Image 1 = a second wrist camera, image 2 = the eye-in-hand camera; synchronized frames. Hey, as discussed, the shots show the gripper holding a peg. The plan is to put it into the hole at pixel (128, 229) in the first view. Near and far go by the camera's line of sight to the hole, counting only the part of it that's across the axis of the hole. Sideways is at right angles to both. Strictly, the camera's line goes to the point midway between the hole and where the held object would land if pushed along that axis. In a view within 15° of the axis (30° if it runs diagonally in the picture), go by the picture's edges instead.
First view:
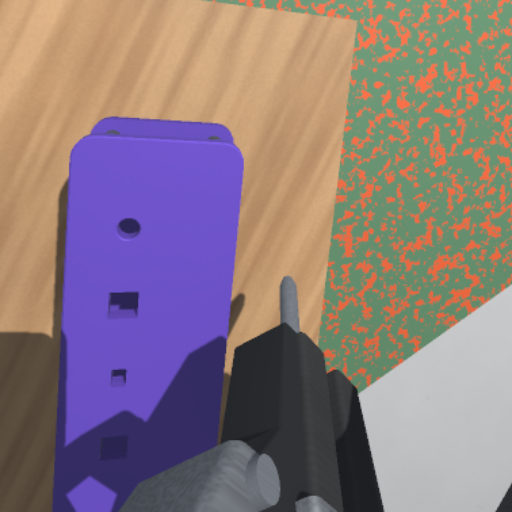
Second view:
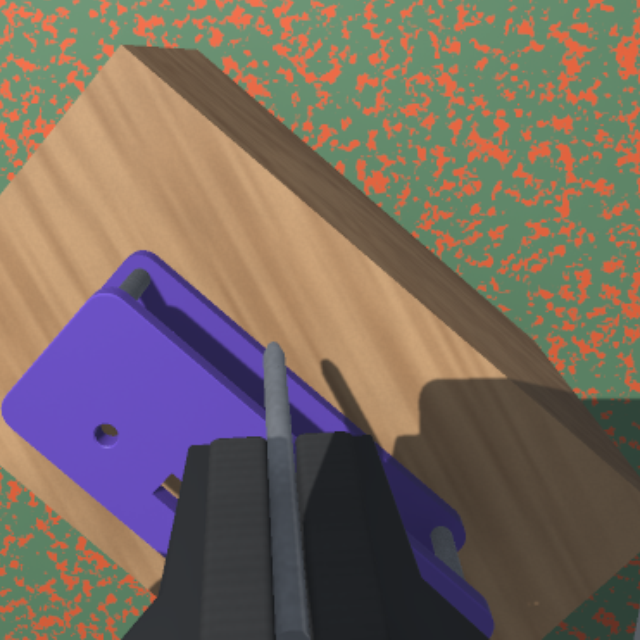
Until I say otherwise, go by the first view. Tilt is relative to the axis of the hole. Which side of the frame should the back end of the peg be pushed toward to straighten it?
Right
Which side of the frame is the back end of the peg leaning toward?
Left
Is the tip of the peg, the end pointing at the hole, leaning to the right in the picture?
Yes
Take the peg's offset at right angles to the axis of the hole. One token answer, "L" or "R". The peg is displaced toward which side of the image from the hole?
R
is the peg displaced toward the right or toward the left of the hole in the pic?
toward the right
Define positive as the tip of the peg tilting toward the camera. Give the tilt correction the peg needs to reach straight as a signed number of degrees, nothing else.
-15
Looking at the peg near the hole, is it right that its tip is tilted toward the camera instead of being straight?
Yes
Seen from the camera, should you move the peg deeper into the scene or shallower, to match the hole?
Shallower
